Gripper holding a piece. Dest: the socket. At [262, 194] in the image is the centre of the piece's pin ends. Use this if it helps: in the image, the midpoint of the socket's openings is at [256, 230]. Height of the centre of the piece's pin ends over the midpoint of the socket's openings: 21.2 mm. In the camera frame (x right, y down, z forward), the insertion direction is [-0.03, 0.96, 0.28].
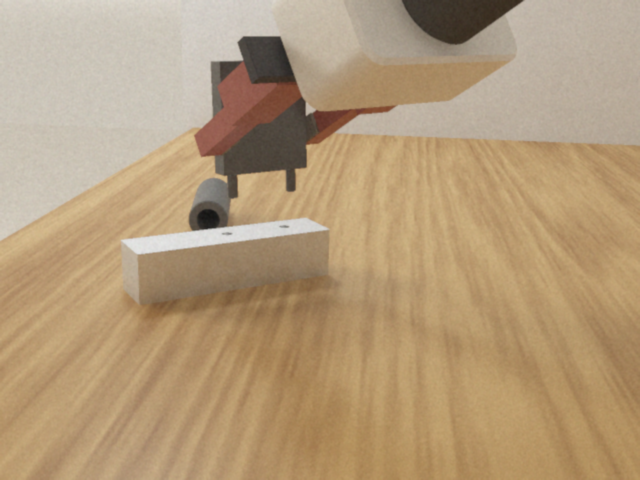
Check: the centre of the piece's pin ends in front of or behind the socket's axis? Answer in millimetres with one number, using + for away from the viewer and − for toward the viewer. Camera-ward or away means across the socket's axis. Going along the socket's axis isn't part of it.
-4.7
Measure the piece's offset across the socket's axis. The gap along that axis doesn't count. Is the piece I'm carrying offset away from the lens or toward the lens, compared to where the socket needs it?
It's offset toward the lens.
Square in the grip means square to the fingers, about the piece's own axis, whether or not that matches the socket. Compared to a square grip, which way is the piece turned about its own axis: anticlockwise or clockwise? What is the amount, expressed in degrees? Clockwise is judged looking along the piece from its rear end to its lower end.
10° clockwise
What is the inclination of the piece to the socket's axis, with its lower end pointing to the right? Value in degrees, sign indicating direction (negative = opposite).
+2
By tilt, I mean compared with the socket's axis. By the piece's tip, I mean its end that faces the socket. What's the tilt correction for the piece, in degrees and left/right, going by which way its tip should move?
2° left
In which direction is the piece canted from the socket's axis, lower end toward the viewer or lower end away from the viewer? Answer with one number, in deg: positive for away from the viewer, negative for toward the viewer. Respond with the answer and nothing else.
-3
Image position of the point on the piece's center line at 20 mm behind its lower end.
[261, 157]
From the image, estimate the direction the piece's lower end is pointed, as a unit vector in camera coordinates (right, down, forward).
[0.01, 0.97, 0.23]
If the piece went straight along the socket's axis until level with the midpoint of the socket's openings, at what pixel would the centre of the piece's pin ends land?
[262, 232]
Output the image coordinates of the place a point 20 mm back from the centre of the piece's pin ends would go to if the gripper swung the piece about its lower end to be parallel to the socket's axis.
[262, 157]
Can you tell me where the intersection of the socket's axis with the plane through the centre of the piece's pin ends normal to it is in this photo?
[256, 192]
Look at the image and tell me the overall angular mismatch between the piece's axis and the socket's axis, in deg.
3
